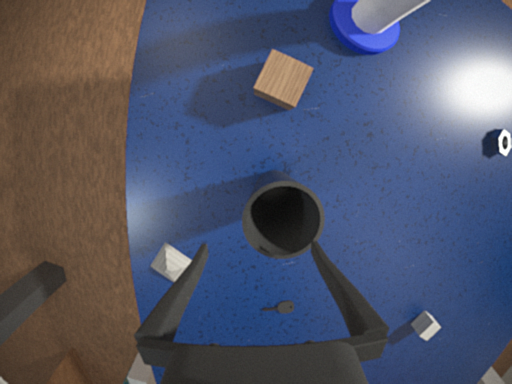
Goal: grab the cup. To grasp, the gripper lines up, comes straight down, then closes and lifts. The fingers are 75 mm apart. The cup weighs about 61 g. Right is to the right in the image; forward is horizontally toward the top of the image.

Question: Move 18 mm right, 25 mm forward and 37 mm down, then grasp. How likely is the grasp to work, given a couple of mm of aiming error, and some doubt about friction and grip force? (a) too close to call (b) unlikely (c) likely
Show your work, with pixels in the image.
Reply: Open fingertips: (235, 203) and (324, 200)
Their height above the table: 89 mm
Way in: clear.
The fingers overlap it by 22 mm from their tips.
Width at the pads: 61 mm
Once gripped, the pads press on it about 10° from head-on.
Weight: about 61 g
Center of mass: (277, 201), 10 mm horizontally from the middle of where it's gripped
The pads can hold that.
Answer: c

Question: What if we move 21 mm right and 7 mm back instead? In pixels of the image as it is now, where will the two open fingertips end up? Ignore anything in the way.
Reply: (236, 259) and (336, 254)

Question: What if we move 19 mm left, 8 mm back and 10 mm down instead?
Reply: (188, 253) and (283, 251)
